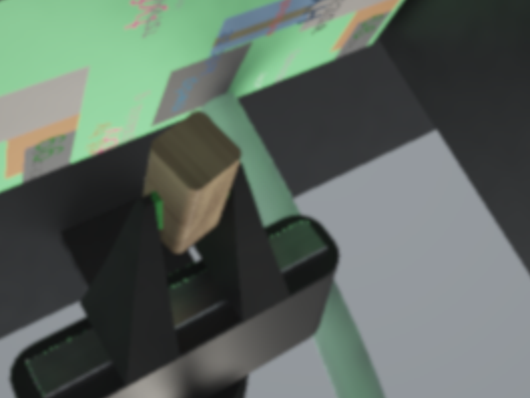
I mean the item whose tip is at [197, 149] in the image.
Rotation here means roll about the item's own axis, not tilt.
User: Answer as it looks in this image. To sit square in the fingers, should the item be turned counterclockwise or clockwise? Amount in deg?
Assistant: 13° clockwise
